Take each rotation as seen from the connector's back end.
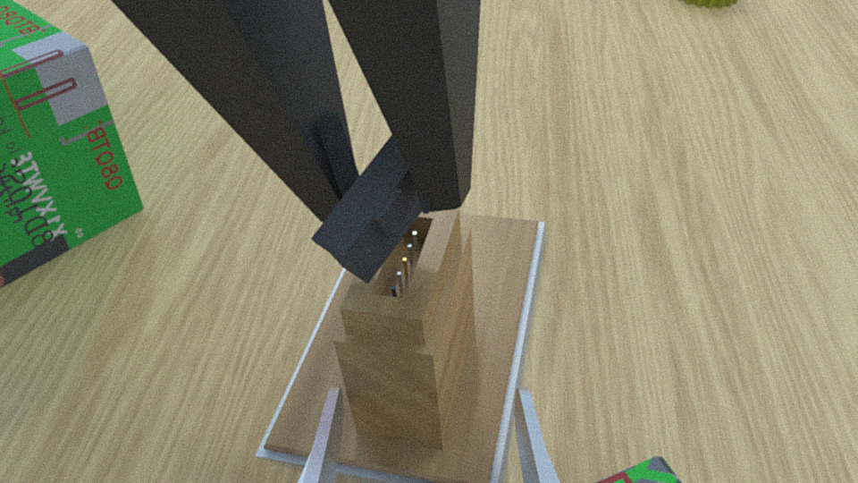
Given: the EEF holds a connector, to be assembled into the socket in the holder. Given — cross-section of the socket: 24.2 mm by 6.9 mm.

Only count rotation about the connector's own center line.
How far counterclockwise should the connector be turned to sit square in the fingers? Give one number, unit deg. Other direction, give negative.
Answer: 32
